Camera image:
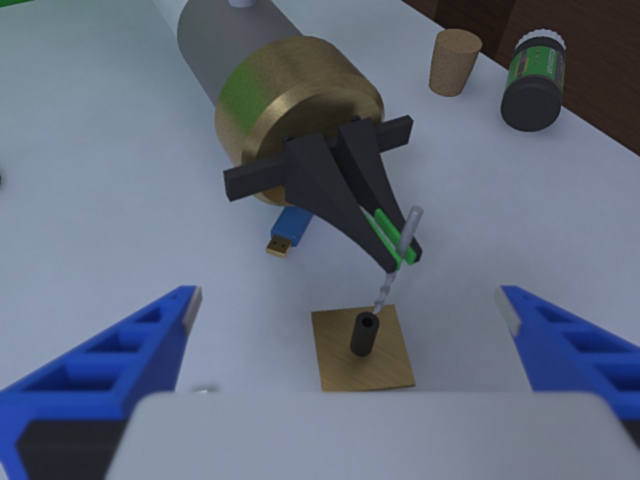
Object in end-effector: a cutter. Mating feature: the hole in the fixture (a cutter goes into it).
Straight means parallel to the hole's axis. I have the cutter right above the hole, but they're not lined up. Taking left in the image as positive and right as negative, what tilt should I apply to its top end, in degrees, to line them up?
4°
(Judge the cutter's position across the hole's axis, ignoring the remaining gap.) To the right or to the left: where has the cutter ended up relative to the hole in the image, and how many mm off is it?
To the right, 2 mm
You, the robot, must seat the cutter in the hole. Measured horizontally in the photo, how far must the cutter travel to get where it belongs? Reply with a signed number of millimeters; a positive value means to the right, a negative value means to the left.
-2 mm
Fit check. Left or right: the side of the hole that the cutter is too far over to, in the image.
Right
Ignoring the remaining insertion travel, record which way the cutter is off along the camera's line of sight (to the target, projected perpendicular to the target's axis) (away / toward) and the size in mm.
Away, 2 mm
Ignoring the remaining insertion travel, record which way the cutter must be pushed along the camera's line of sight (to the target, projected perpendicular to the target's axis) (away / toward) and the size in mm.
Toward, 2 mm
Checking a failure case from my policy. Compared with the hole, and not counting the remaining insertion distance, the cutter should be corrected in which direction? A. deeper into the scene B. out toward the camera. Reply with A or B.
B
